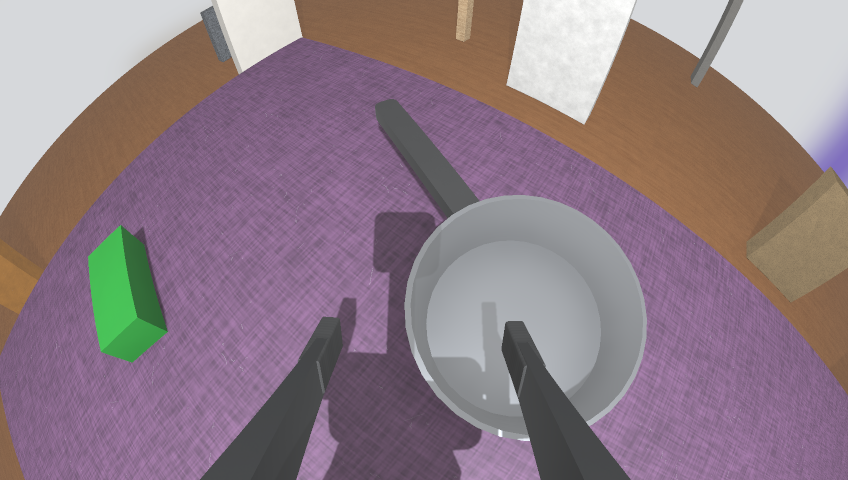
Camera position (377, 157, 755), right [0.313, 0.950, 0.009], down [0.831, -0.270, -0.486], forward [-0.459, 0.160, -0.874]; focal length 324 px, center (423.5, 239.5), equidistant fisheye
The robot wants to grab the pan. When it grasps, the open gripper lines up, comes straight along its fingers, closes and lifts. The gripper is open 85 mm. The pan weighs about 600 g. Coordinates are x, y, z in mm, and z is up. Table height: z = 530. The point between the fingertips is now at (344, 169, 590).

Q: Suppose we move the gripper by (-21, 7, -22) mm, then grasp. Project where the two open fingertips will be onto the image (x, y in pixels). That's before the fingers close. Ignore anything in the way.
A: (352, 305) and (491, 308)

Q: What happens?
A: It swings in the fingers, since they grip too far from its center of mass.

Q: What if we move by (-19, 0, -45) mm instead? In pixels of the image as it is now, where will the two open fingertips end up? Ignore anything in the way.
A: (350, 320) and (476, 324)

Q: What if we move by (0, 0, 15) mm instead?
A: (334, 326) and (510, 329)

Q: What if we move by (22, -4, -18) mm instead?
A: (351, 377) and (503, 379)

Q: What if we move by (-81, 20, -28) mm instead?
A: (353, 224) and (473, 227)

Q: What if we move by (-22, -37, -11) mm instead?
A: (279, 317) and (422, 325)

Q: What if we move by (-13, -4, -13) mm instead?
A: (335, 318) and (483, 322)

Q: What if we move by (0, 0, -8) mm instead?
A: (344, 335) and (499, 339)

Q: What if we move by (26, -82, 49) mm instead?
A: (160, 399) and (342, 443)
